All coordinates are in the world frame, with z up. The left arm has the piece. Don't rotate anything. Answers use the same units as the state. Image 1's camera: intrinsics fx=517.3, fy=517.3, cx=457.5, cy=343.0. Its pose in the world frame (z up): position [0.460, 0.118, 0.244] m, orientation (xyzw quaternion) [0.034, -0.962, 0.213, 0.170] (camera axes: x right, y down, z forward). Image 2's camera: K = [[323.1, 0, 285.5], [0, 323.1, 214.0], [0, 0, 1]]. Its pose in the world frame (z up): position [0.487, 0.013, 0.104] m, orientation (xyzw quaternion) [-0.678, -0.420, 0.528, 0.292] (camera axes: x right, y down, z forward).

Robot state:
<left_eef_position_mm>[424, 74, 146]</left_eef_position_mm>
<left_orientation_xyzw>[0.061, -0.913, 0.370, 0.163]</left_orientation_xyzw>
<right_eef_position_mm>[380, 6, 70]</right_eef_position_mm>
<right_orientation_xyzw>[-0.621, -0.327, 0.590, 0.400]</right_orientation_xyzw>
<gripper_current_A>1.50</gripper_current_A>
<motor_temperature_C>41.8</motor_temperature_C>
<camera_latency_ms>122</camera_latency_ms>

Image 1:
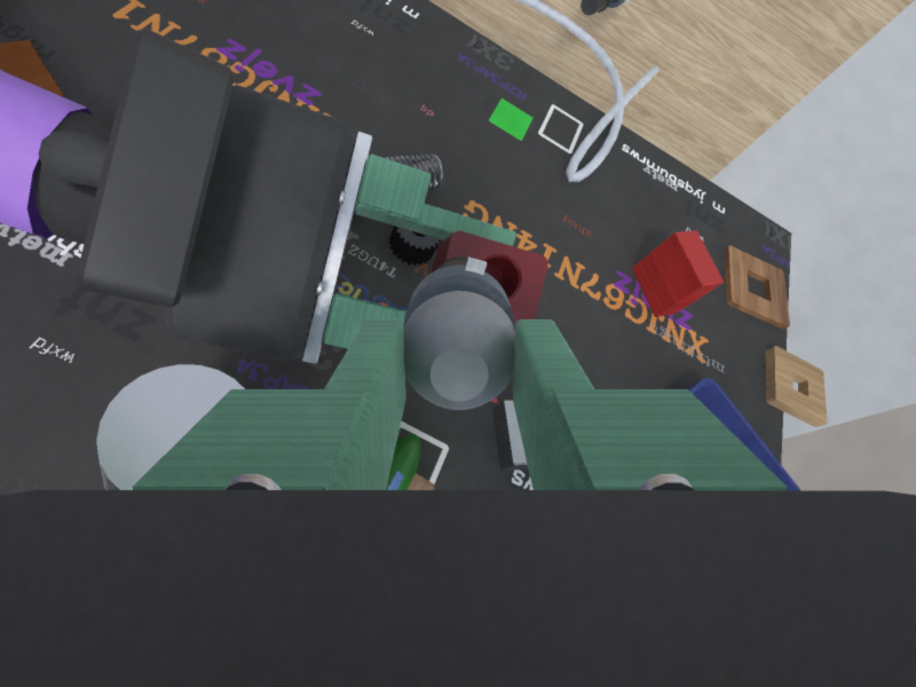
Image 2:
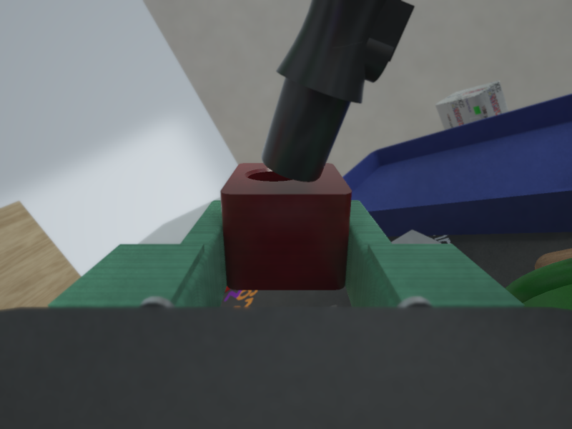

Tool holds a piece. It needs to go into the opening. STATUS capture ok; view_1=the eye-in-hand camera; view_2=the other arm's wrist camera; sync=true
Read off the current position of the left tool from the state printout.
[424, 74, 146]
